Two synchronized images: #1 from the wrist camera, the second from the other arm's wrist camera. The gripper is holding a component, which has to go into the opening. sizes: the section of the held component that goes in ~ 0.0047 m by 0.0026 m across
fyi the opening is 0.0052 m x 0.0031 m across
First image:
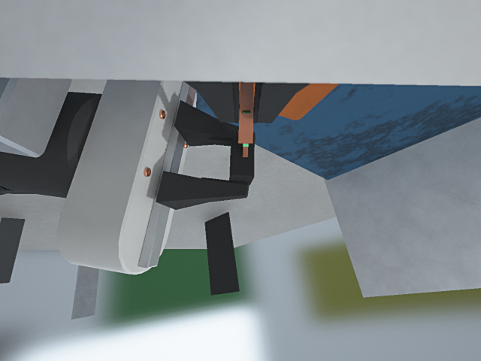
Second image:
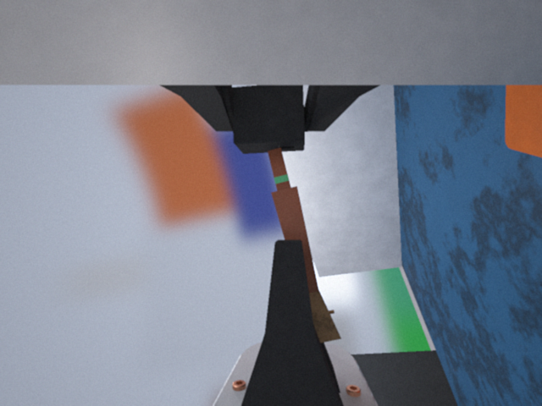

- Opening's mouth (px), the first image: (244, 147)
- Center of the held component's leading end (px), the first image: (245, 153)
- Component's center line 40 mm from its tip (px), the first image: (246, 94)
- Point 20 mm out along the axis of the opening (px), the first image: (248, 129)
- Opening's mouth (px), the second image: (286, 147)
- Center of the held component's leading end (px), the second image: (274, 150)
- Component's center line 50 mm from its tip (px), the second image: (311, 298)
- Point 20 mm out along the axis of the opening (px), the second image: (288, 205)
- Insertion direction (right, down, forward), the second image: [-0.02, -1.00, 0.07]
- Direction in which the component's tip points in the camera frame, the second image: [-0.23, -0.96, 0.19]
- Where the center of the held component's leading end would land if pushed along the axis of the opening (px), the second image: (274, 148)
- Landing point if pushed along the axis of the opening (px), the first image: (245, 154)
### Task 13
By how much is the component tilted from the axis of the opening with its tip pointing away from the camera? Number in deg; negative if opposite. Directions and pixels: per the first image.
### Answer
-11
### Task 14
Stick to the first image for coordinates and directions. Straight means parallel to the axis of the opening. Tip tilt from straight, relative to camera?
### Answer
11° toward the camera.
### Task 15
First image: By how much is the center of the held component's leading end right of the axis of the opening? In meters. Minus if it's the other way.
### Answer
0.0014
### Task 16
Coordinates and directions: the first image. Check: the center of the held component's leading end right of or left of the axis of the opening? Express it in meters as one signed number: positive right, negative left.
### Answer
0.0014
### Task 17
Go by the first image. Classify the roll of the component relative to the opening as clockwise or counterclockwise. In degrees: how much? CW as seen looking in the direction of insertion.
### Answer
Hard to tell from this view: somewhere between 24 degrees clockwise and 3 degrees counterclockwise. A closer look or another angle would help.
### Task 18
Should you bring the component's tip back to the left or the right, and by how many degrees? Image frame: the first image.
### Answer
The left, 8°
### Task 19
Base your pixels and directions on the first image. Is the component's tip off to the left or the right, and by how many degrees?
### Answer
The right, 8°
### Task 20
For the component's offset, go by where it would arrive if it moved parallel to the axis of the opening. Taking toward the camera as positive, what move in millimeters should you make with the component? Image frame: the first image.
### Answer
-4.0 mm
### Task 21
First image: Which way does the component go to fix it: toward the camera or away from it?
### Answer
Away from the camera, 4.0 mm.
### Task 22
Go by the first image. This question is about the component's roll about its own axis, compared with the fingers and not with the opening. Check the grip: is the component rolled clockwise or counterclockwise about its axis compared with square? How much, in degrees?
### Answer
Can't tell exactly from this view: probably between 16 degrees clockwise and 11 degrees counterclockwise. I'd look again from closer, or from another side.
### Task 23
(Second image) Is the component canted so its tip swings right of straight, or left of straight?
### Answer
Left
